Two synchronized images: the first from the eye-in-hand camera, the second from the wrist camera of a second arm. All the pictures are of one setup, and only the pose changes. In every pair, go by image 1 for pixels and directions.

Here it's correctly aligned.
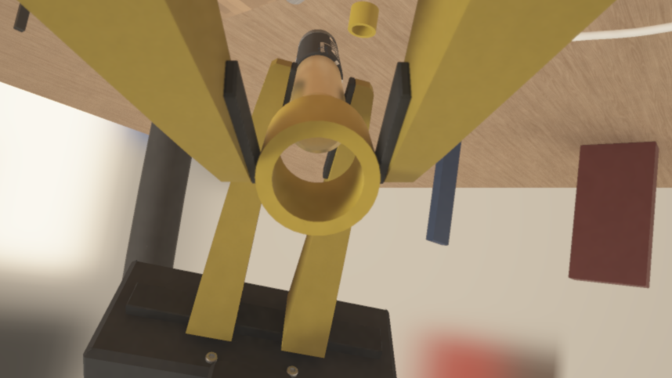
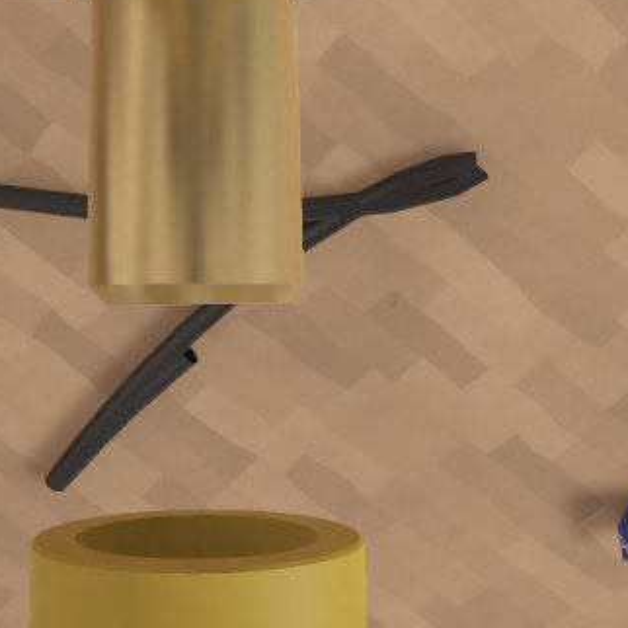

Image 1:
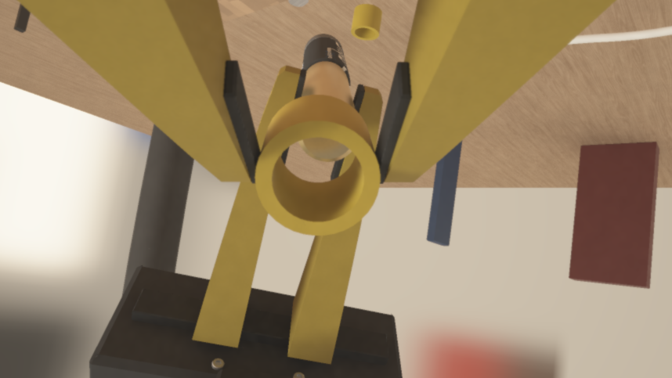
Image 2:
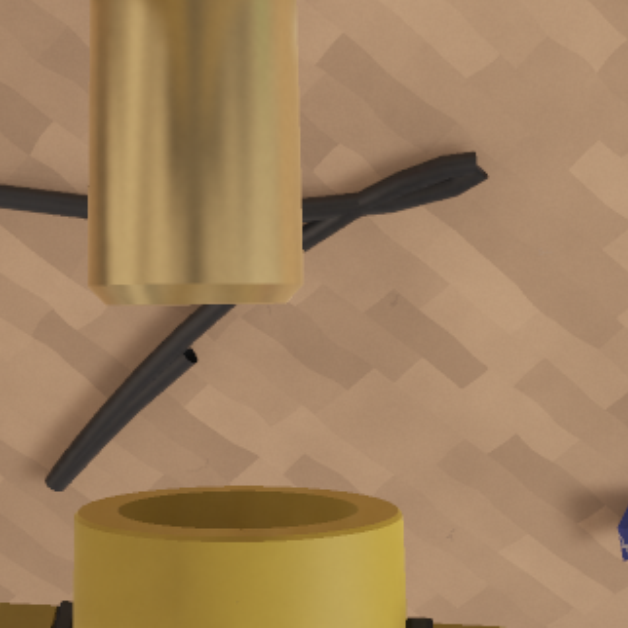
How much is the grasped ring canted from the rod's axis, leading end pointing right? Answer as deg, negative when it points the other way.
0.0
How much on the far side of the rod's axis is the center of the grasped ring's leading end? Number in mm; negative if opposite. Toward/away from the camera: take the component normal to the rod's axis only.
-2
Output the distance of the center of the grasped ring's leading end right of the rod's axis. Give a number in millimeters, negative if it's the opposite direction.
-3
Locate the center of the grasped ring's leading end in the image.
(317,146)
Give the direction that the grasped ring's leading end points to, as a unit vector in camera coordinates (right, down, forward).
[-0.03, -0.46, 0.89]

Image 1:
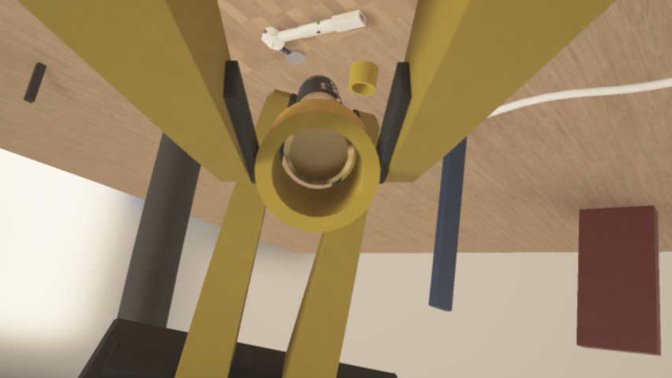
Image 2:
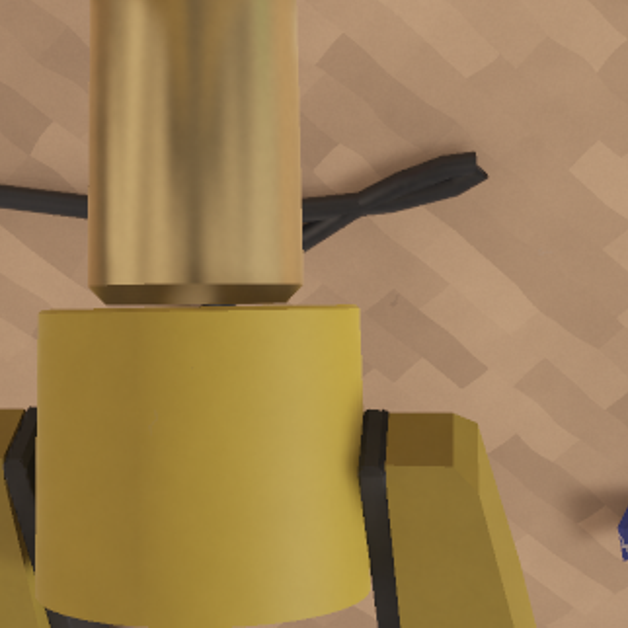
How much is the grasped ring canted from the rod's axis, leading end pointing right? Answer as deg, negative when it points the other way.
0.4
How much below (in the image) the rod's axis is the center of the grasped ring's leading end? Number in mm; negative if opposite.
0
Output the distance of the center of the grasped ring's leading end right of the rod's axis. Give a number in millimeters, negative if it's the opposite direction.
0
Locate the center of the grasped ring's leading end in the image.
(318,151)
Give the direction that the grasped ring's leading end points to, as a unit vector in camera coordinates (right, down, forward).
[-0.02, -0.33, 0.94]

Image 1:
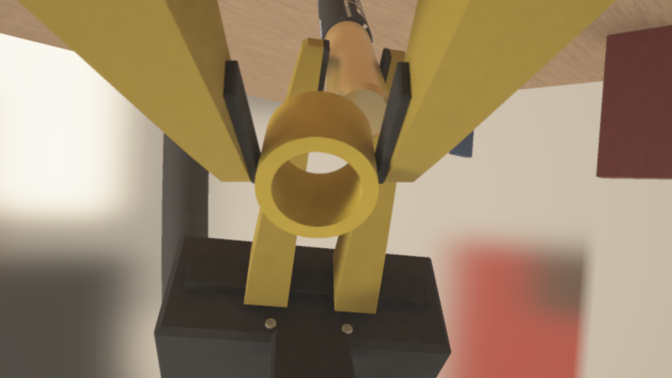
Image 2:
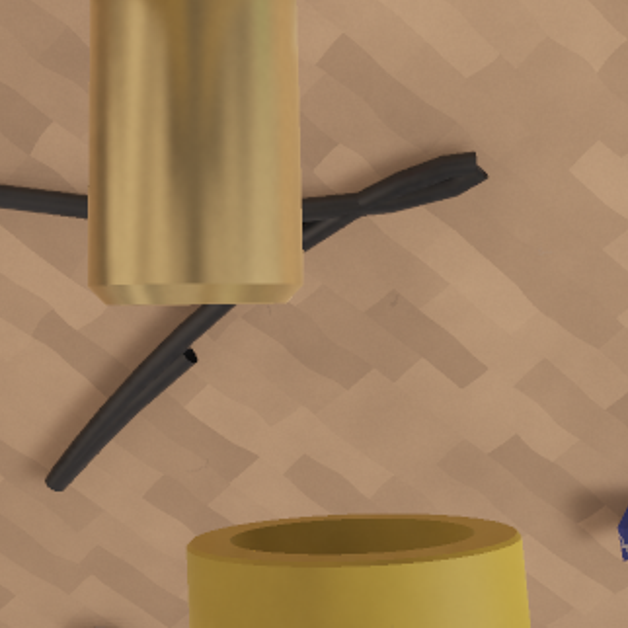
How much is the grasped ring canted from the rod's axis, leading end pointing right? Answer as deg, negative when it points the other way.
2.7
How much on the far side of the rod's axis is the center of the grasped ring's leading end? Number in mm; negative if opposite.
-3
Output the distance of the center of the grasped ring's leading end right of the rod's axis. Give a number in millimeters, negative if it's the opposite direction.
-11
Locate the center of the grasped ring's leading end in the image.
(319,140)
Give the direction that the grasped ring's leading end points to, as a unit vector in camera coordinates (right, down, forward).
[0.00, -0.62, 0.79]

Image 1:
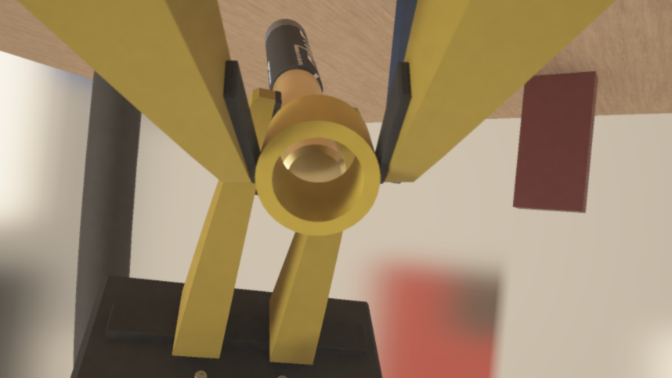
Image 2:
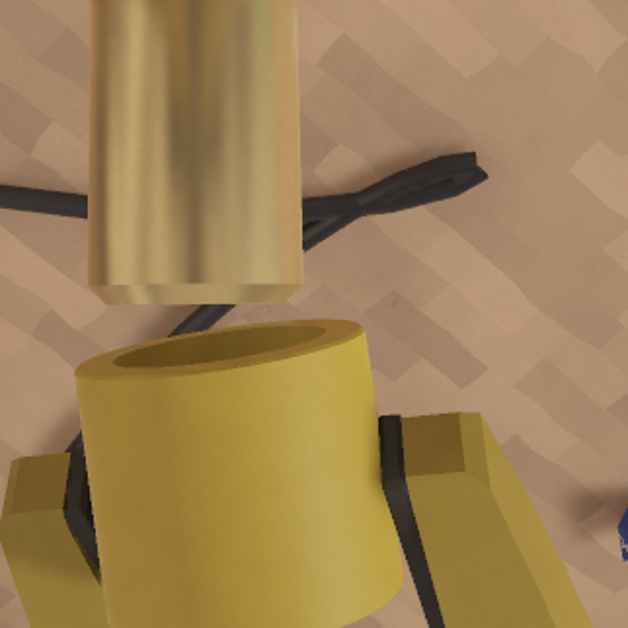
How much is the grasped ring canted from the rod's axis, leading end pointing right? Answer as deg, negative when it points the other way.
4.8
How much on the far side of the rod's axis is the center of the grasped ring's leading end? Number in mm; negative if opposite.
-10
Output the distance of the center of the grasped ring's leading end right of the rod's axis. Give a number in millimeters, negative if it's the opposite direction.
3
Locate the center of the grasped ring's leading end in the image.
(317,146)
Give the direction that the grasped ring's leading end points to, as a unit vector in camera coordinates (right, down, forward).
[-0.03, -0.46, 0.89]
